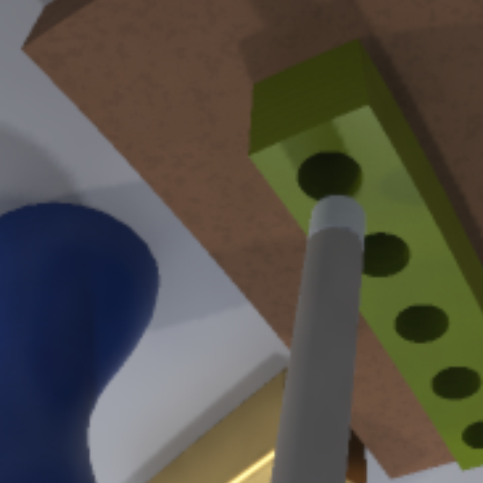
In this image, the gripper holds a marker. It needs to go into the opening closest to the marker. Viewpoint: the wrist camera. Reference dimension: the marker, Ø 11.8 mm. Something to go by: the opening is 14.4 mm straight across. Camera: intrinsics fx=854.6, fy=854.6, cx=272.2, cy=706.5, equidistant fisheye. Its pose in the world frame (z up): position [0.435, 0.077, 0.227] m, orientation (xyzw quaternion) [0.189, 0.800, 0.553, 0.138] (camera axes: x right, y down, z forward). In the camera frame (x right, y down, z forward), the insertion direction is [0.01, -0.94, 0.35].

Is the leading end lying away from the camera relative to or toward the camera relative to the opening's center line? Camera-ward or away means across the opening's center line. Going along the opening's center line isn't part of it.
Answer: away
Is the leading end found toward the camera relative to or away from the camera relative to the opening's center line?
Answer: away
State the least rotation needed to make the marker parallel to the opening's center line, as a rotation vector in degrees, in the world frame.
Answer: [-6, -3, 0]
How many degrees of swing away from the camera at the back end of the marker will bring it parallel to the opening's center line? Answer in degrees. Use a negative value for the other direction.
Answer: 4
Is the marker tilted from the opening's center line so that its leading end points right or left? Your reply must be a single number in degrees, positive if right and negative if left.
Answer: 5
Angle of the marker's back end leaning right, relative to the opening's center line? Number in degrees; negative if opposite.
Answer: -5
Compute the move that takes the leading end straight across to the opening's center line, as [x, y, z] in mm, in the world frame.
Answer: [-0.7, -5.8, 0.0]
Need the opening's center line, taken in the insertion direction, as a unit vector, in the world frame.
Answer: [0.00, 0.00, -1.00]
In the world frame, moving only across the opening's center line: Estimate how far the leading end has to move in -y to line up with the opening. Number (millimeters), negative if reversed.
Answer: 6
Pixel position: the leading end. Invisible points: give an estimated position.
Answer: (339, 214)
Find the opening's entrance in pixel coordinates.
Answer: (330, 177)
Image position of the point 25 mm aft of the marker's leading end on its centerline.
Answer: (331, 280)
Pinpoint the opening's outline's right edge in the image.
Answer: (363, 176)
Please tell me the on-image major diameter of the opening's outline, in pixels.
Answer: 66
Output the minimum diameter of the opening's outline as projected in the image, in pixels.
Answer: 51
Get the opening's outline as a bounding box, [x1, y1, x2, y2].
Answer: [297, 151, 363, 202]
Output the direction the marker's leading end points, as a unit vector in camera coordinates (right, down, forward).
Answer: [0.11, -0.91, 0.41]
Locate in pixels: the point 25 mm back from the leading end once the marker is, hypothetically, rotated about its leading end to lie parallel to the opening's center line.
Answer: (343, 287)
